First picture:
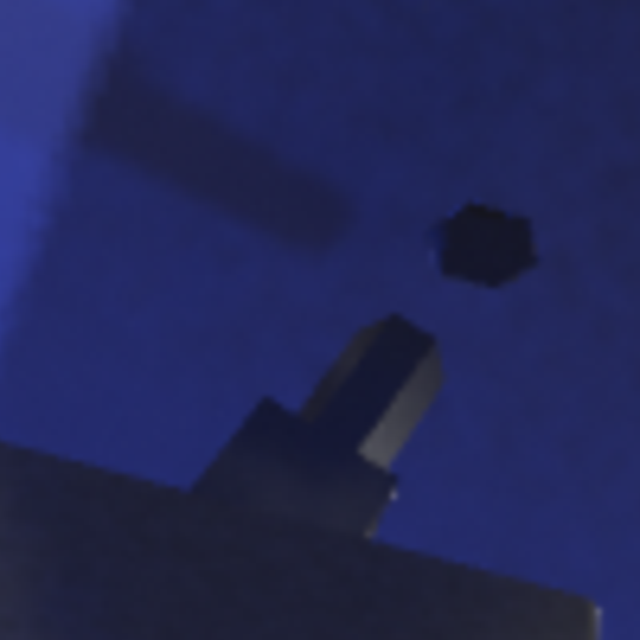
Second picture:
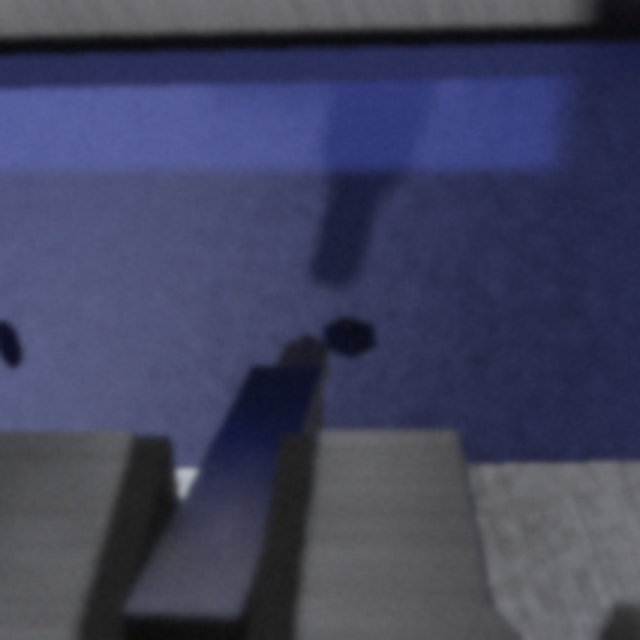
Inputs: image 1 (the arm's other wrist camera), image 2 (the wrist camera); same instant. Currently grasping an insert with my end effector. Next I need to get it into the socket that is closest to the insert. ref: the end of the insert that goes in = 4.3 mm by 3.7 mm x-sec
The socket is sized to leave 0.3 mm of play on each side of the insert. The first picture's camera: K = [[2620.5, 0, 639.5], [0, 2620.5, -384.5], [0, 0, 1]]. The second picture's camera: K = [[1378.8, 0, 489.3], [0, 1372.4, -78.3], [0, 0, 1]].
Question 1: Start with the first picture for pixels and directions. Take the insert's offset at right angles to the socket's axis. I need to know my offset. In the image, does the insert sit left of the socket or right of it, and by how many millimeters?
Left of it, 3.0 mm
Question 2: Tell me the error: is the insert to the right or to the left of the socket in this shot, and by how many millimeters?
To the left, 3.0 millimeters
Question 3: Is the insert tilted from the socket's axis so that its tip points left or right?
Right
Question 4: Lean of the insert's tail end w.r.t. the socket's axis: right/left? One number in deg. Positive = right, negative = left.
-21
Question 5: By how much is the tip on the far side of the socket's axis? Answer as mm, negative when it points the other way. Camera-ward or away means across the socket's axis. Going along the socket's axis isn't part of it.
2.2
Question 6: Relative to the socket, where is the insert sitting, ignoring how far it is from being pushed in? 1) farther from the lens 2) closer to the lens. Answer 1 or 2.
1
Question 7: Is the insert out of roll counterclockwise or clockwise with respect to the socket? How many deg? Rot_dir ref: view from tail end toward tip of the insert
Clockwise, 1°
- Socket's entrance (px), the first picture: (482, 248)
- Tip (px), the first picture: (403, 353)
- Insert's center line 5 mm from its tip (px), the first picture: (350, 428)
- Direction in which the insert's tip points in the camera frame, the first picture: [0.35, -0.37, 0.86]
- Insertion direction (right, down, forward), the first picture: [0.00, -0.48, 0.88]
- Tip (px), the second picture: (307, 356)
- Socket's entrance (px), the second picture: (349, 337)
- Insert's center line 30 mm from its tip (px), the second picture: (222, 572)
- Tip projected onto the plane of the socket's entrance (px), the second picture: (313, 318)
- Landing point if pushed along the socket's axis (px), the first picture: (411, 281)
